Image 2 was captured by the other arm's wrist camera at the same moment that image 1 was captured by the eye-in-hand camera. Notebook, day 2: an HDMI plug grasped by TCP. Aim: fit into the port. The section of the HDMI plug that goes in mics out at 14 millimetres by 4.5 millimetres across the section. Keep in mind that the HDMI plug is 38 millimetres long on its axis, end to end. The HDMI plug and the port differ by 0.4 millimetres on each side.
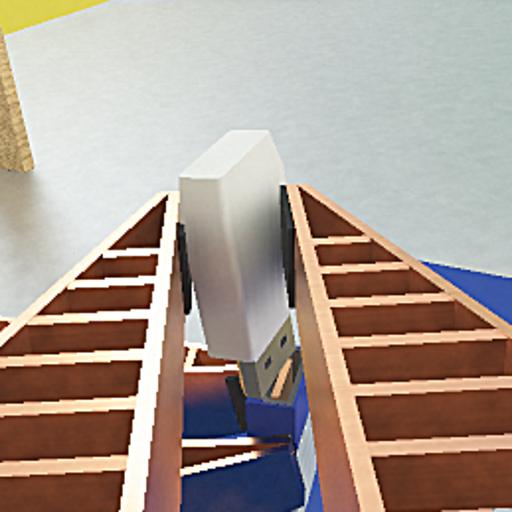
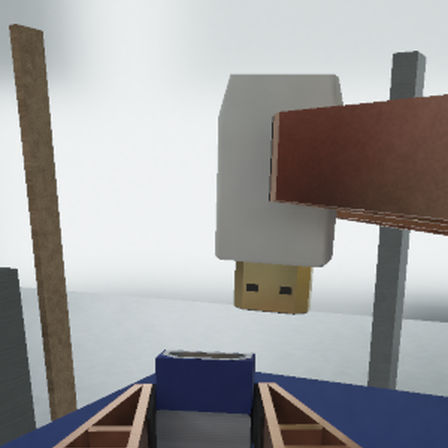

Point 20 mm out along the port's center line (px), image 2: (208, 246)

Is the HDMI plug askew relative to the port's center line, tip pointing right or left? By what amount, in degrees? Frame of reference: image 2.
Left, 0.6°
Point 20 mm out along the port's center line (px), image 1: (278, 276)
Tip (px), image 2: (270, 309)
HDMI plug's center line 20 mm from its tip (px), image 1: (246, 265)
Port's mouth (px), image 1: (281, 373)
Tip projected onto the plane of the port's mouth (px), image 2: (268, 357)
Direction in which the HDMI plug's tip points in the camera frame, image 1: [0.17, 0.87, 0.46]
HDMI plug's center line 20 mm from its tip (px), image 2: (277, 195)
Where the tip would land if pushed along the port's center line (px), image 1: (269, 415)

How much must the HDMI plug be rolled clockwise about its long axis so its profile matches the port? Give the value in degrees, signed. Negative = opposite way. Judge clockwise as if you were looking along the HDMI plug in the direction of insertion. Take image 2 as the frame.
-10.6
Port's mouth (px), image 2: (206, 355)

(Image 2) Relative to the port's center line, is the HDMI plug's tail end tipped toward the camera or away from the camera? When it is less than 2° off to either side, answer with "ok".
Toward

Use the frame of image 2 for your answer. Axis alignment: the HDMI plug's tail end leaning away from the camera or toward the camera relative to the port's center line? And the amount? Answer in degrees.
Toward, 6.7°
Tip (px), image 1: (267, 371)
